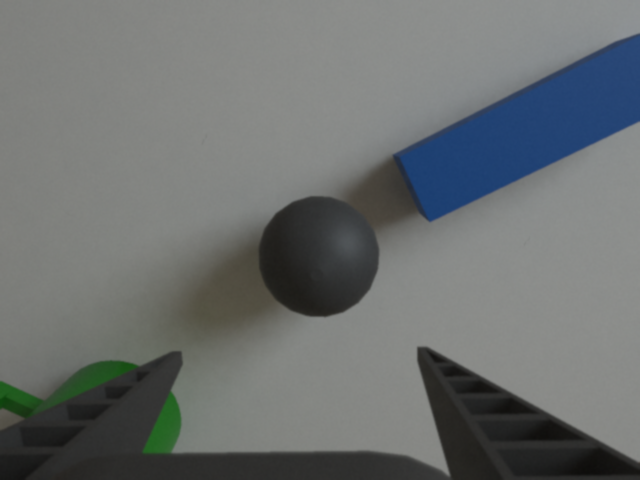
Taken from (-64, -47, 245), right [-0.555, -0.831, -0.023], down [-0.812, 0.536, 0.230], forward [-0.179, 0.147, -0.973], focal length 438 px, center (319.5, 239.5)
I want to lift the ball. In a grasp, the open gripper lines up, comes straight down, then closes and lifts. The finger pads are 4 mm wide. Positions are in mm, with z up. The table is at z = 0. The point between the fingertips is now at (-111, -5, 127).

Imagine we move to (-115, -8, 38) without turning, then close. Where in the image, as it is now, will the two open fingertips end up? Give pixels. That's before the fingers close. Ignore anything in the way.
(251, 271) and (392, 268)

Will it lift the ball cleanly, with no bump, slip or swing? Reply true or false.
true

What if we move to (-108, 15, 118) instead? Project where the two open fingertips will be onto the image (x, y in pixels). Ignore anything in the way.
(139, 366) and (355, 362)

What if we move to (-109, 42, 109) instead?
(92, 393) and (289, 390)

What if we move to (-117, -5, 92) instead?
(222, 323) and (408, 320)

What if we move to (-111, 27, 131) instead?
(94, 417) and (327, 413)
